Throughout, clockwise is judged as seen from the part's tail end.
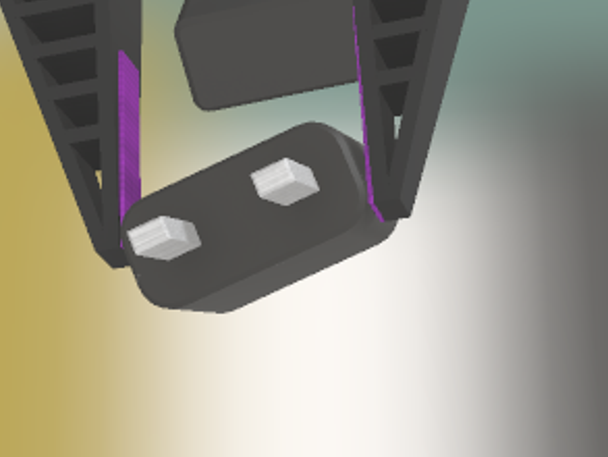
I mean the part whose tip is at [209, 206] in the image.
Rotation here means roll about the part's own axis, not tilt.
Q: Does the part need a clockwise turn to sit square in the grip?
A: No
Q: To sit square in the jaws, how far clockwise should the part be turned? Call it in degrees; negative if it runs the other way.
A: -14.7
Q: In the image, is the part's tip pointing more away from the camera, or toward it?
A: Toward
